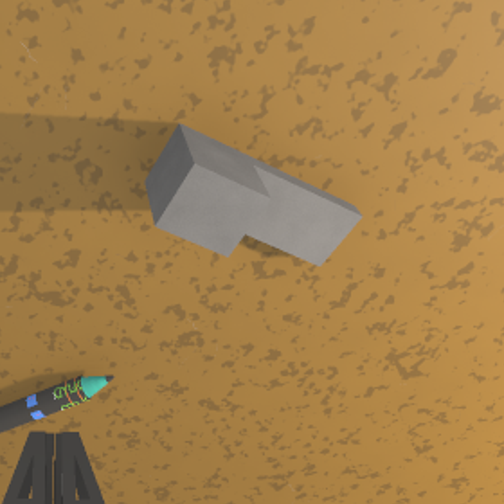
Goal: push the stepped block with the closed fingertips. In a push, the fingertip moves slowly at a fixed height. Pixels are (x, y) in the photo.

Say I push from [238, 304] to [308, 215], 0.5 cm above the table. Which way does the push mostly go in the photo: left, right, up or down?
up

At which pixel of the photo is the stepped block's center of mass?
[229, 196]

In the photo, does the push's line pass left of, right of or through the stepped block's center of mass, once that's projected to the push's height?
Right of it

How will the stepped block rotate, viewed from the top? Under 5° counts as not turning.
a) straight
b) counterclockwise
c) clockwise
b
